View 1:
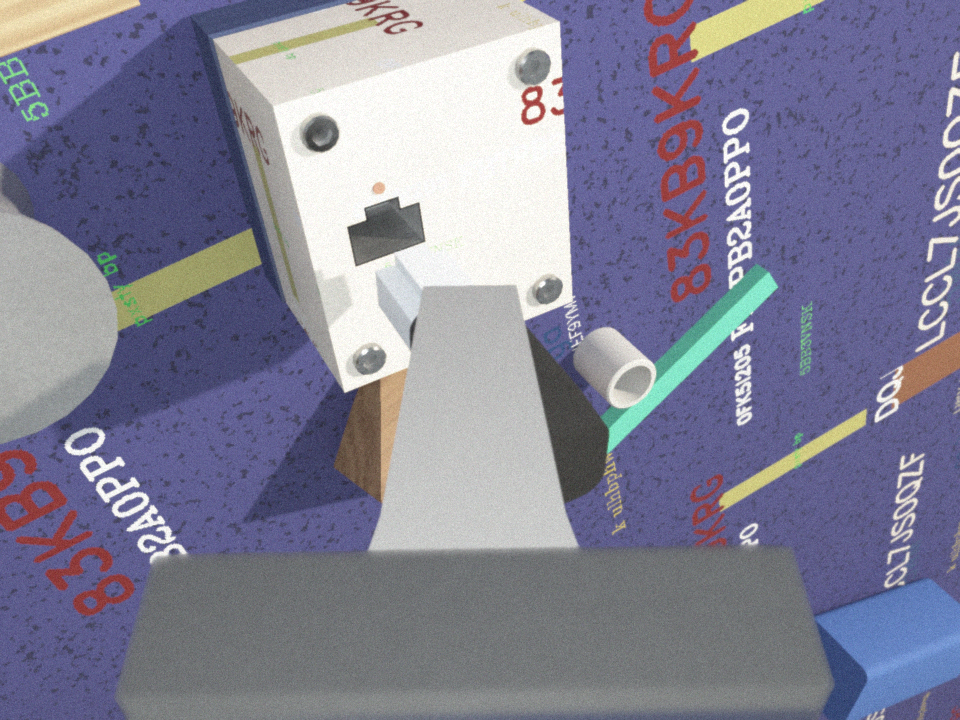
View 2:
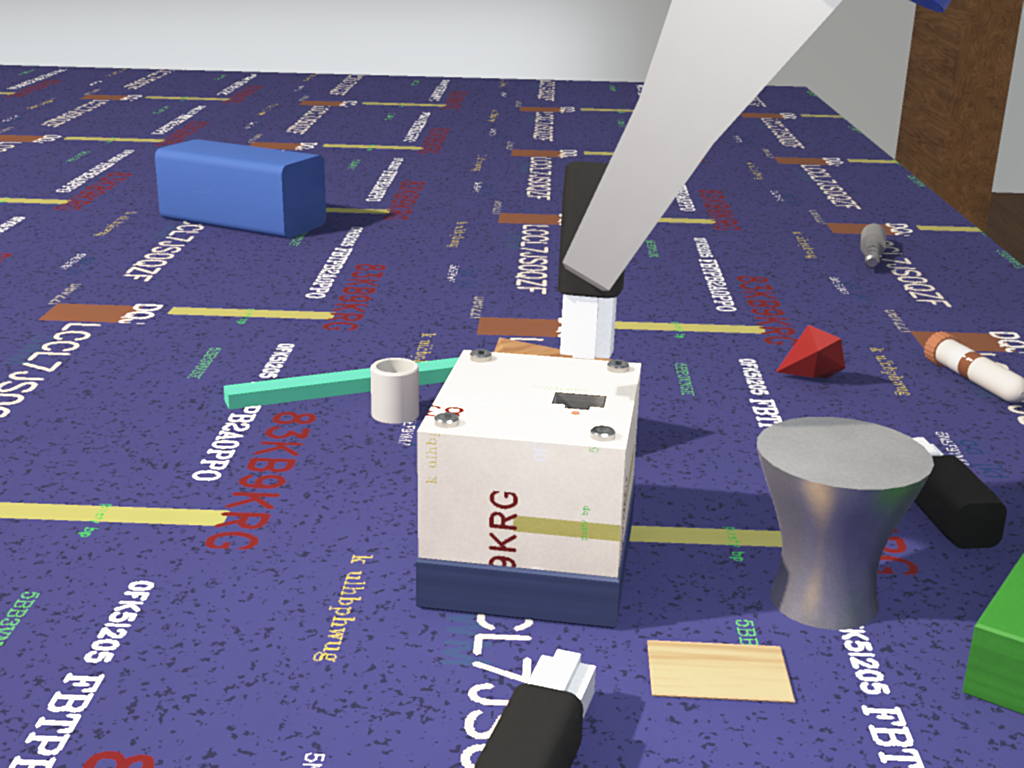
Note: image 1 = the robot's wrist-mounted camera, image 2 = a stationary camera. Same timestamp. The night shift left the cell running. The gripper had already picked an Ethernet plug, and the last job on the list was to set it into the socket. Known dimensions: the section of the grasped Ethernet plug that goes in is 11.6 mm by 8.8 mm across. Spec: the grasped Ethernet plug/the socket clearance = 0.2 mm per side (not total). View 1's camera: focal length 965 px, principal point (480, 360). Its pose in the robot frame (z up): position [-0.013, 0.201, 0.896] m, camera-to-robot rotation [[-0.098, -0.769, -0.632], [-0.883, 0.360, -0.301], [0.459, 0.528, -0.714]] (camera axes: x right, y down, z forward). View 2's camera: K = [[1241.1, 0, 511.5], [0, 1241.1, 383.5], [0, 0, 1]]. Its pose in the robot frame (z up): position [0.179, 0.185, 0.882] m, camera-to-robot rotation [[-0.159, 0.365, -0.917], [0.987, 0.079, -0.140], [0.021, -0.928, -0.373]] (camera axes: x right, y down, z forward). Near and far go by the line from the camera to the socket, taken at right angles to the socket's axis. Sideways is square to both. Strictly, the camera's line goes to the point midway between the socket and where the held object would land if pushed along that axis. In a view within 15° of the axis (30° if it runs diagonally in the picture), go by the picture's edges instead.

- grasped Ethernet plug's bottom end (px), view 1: (411, 276)
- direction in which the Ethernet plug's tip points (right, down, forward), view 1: [-0.46, -0.60, 0.65]
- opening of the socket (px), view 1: (387, 234)
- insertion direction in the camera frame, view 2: [-0.02, 0.93, 0.37]
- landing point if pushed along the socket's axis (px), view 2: (584, 398)
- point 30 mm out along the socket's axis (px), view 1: (472, 328)
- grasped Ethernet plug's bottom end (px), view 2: (586, 353)
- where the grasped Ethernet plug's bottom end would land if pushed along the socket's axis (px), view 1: (381, 243)
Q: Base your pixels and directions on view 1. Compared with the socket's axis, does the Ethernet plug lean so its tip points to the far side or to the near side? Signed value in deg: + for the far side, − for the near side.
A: -5
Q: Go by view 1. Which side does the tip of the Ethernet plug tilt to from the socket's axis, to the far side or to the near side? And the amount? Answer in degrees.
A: near side, 5°
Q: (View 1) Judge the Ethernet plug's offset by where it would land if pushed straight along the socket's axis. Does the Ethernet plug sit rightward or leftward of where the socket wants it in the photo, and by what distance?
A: Leftward, 1.6 mm
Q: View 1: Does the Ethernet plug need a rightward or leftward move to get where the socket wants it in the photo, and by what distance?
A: Rightward, 1.6 mm
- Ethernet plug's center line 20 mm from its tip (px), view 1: (471, 355)
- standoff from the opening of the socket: 11.5 mm
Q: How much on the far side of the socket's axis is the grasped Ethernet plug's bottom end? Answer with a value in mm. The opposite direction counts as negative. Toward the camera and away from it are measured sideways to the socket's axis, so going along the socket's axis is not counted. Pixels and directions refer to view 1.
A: 0.6
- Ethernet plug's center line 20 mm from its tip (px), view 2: (591, 270)
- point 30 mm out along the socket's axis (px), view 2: (584, 279)
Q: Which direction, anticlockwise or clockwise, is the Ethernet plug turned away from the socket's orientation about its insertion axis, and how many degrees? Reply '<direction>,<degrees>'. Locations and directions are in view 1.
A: clockwise,3
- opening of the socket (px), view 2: (579, 399)
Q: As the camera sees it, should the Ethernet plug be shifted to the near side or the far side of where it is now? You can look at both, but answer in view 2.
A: the near side
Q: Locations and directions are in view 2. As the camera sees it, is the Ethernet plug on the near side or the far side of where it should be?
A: the far side
